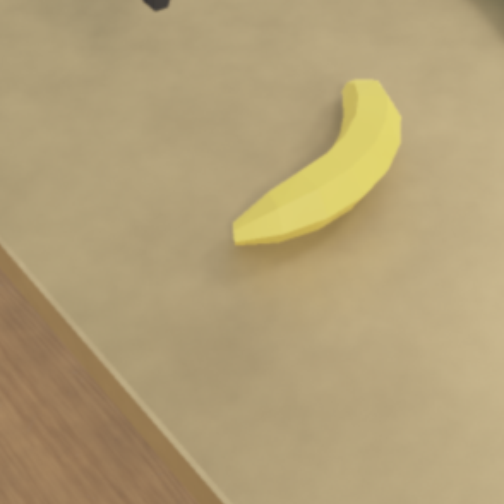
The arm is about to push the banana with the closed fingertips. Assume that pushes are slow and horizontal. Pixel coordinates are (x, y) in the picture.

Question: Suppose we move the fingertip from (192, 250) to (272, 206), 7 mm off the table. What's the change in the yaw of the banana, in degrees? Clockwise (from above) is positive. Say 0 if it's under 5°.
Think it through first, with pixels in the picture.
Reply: In the picture, it goes mostly right.
The center of mass is at (343, 158). Projected to the push's height, it's at (343, 166).
The push's line passes through the center of mass.
Pushing right, through the center of mass, slides it with almost no turn.
Answer: 0
